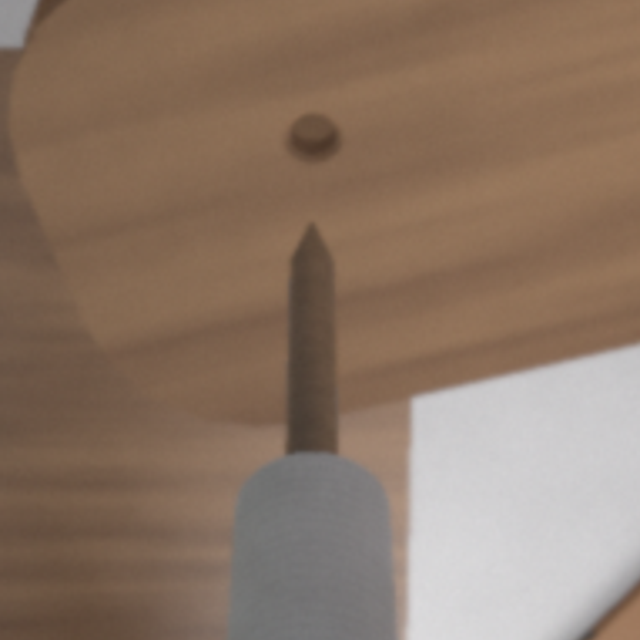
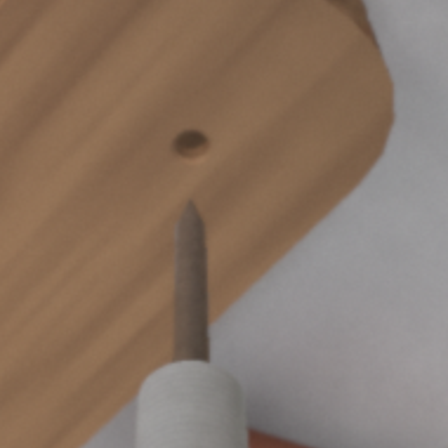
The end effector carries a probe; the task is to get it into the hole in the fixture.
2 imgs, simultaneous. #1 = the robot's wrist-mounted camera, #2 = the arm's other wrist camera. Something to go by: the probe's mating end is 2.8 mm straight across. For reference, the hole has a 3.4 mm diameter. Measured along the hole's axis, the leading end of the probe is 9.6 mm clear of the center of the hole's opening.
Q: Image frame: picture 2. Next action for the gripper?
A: It's lined up and straight, so guide it straight in.
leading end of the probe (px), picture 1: (311, 224)
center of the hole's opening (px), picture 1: (313, 137)
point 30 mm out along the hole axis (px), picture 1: (313, 449)
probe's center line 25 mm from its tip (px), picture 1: (312, 529)
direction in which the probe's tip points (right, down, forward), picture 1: [0.00, -0.42, 0.91]
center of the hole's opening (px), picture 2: (192, 147)
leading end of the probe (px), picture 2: (190, 201)
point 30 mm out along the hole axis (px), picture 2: (196, 372)
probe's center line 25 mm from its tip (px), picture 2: (191, 413)
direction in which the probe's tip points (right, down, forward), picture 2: [0.01, -0.39, 0.92]
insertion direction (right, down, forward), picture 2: [0.00, -0.40, 0.92]
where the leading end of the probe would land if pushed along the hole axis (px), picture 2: (189, 143)
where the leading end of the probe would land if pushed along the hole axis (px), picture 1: (312, 143)
